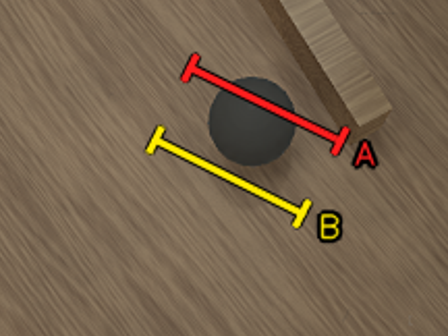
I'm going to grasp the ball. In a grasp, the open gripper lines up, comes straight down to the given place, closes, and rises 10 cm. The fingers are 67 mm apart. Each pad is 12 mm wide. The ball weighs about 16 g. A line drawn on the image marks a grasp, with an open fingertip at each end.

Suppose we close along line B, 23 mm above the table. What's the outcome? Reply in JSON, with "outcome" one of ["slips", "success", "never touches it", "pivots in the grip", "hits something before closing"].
{"outcome": "never touches it"}
